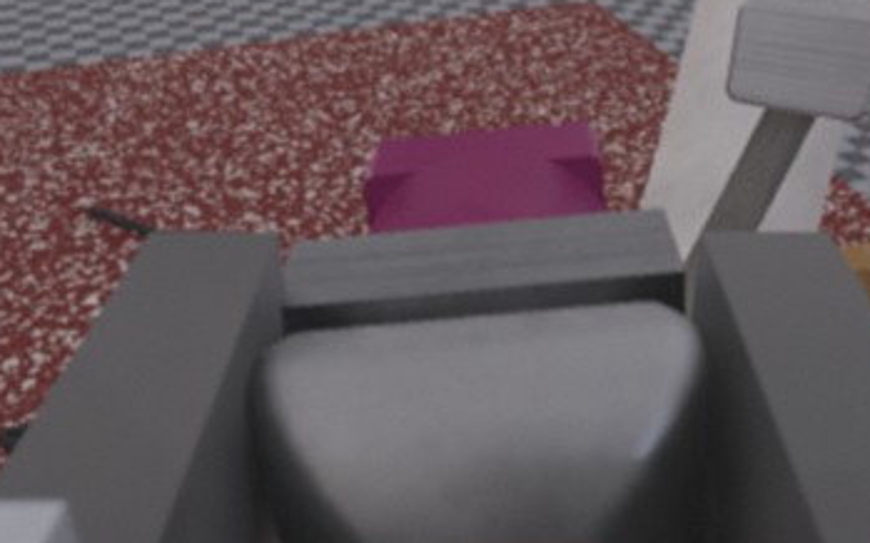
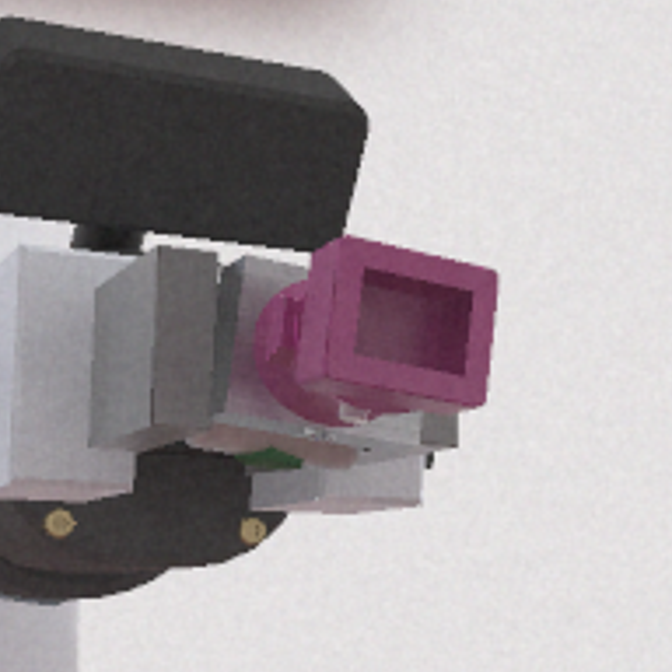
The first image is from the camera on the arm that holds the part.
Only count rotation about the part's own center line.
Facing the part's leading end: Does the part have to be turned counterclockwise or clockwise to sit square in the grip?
Counterclockwise
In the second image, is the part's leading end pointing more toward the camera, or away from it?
Toward
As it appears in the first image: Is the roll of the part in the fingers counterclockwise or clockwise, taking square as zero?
Counterclockwise
